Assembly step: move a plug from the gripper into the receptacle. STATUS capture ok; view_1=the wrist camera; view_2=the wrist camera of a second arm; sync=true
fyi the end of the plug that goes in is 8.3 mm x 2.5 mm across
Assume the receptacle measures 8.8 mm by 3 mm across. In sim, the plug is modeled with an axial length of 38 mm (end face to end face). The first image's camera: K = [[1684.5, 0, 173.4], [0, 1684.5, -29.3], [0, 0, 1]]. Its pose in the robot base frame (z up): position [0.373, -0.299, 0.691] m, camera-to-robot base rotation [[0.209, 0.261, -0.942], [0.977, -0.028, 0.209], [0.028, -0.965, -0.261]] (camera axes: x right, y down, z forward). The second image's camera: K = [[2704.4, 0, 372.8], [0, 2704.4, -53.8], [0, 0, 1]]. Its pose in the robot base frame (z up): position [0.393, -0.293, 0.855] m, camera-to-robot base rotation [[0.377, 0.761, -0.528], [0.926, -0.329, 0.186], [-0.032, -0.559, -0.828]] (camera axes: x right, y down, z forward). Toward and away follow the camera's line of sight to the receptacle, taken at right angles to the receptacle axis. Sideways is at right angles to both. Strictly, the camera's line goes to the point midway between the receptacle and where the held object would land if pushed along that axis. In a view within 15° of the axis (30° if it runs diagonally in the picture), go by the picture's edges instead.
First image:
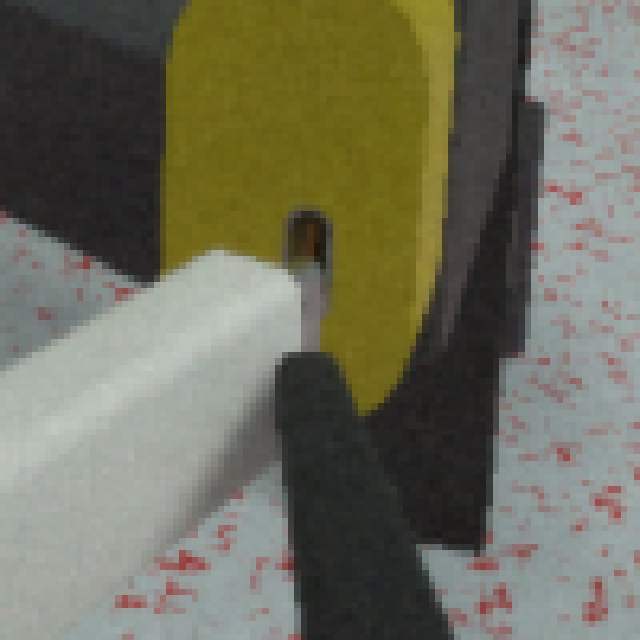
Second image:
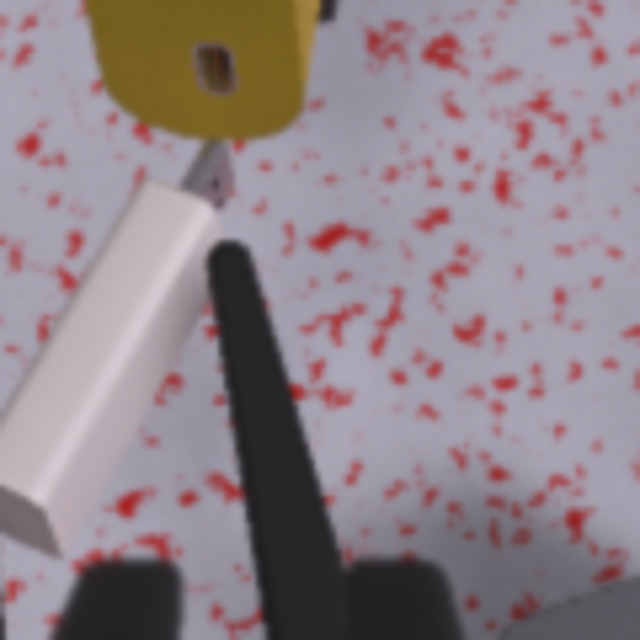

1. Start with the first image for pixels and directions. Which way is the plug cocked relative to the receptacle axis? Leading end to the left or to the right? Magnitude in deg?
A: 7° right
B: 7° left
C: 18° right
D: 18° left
C

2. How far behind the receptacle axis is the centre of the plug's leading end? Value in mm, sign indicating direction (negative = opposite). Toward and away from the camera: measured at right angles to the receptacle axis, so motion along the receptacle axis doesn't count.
-2.4
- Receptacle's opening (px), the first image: (307, 265)
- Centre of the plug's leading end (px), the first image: (307, 312)
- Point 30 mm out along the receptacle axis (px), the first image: (198, 468)
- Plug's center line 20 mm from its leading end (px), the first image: (134, 430)
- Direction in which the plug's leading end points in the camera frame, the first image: [0.59, -0.20, 0.79]
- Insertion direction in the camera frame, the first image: [0.29, -0.24, 0.93]
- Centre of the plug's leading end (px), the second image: (221, 161)
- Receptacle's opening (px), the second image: (215, 68)
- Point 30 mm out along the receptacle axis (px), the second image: (165, 354)
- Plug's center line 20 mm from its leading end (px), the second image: (118, 339)
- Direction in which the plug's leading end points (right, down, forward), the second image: [0.43, -0.76, 0.49]
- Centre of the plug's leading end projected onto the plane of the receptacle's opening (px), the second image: (239, 61)
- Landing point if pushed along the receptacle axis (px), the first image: (338, 250)
